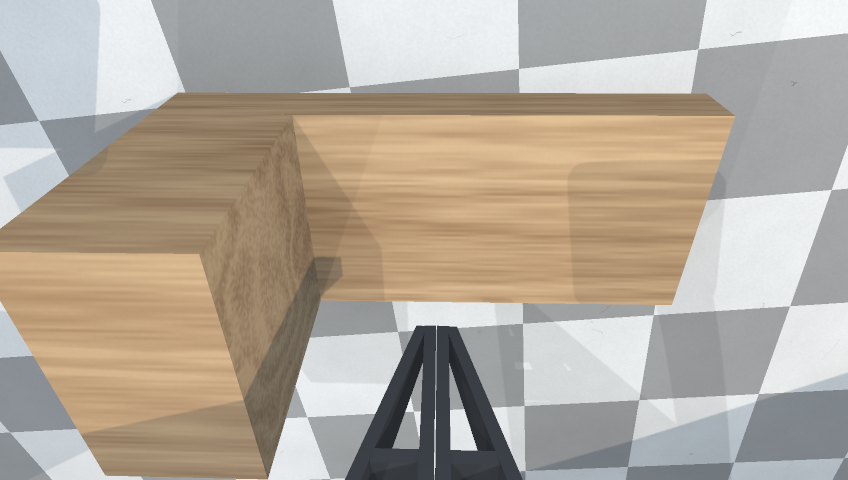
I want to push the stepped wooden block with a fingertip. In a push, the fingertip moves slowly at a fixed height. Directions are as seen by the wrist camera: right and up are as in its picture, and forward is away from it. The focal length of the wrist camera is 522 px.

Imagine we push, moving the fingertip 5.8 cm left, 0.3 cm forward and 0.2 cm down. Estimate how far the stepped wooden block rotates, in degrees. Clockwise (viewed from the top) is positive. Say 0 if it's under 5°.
0

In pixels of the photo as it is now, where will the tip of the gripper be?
[151, 343]
